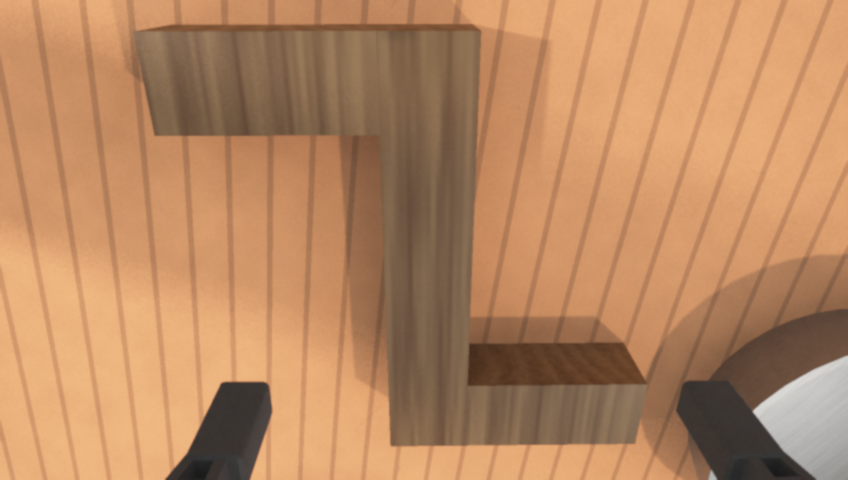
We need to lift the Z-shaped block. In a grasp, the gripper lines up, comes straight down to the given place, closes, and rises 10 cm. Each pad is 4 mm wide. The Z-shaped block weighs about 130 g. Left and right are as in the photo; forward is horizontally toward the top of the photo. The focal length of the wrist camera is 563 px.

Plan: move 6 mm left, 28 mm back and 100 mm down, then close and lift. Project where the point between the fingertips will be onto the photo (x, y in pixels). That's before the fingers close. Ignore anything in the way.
(429, 266)

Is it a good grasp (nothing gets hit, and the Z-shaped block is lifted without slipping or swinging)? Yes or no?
Yes
